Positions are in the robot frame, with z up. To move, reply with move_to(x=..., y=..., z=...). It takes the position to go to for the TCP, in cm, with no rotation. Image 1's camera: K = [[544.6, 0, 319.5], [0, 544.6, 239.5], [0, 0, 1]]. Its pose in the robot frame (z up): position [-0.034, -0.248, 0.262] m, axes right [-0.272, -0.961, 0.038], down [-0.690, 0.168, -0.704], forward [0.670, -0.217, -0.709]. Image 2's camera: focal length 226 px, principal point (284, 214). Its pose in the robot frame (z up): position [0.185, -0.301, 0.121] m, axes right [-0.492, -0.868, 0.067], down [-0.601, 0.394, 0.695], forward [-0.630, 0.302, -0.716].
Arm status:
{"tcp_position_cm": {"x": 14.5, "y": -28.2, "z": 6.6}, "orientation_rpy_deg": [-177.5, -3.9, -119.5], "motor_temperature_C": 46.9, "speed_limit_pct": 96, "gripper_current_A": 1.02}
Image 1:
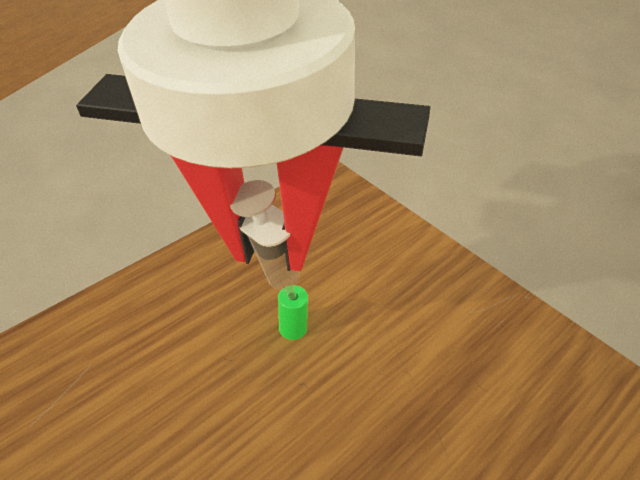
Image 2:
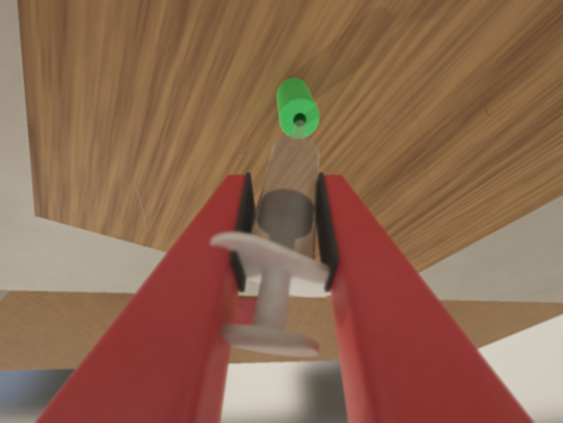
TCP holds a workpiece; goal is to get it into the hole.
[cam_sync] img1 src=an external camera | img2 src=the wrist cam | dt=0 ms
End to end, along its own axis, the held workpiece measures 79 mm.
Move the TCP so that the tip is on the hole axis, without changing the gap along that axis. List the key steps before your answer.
Now at {"x": 14.5, "y": -28.2, "z": 6.6}
Move by {"x": 0.1, "y": -0.1, "z": 0.0}
x: 14.5 + 0.1 = 14.6
y: -28.2 - 0.1 = -28.3
z: 6.6 + 0.0 = 6.6
Final answer: move_to(x=14.6, y=-28.3, z=6.6)
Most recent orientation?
[-177.5, -3.9, -119.5]
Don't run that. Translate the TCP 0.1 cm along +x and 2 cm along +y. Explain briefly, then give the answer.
Now at {"x": 14.5, "y": -28.2, "z": 6.6}
Move by {"x": 0.1, "y": 2.0, "z": 0.0}
x: 14.5 + 0.1 = 14.6
y: -28.2 + 2.0 = -26.2
z: 6.6 + 0.0 = 6.6
Final answer: move_to(x=14.6, y=-26.2, z=6.6)
